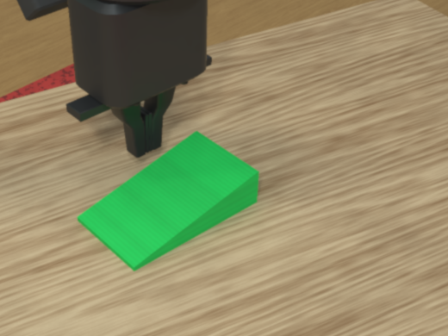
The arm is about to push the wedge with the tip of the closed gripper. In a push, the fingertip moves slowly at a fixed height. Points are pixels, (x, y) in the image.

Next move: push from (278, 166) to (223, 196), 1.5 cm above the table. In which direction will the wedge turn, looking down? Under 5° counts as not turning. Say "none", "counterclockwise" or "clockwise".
clockwise
